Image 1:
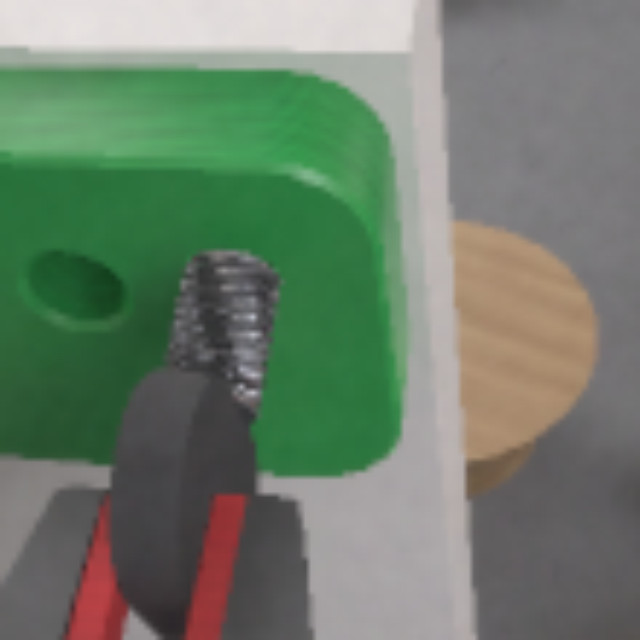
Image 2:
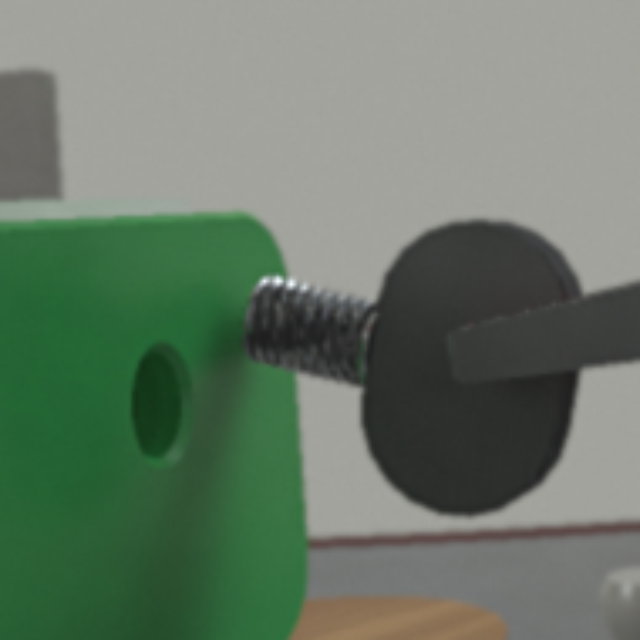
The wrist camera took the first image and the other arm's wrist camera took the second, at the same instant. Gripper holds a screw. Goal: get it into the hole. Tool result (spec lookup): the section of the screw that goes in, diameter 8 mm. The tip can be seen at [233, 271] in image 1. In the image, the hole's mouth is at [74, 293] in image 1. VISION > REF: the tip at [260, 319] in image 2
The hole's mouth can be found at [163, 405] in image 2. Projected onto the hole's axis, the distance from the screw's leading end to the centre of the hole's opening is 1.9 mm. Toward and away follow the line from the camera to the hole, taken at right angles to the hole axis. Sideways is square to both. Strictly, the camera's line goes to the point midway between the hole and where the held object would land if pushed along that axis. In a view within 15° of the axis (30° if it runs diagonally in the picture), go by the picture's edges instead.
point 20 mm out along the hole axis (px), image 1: [15, 486]
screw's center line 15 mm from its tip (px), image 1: [202, 446]
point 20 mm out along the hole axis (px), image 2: [394, 401]
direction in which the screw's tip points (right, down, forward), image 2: [-0.88, -0.17, 0.43]
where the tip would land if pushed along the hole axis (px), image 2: [241, 319]
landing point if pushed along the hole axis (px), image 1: [237, 253]
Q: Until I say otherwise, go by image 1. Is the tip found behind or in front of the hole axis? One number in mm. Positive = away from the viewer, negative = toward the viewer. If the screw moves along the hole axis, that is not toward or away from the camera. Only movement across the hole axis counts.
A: -10.8
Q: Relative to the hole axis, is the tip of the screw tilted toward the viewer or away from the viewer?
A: toward
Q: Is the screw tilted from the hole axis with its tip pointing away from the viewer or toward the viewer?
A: toward
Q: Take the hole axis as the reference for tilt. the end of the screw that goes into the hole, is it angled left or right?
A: left
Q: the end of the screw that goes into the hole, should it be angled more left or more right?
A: right
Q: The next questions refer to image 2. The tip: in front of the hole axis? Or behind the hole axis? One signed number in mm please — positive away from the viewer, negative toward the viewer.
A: +14.6
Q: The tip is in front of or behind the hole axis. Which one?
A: behind
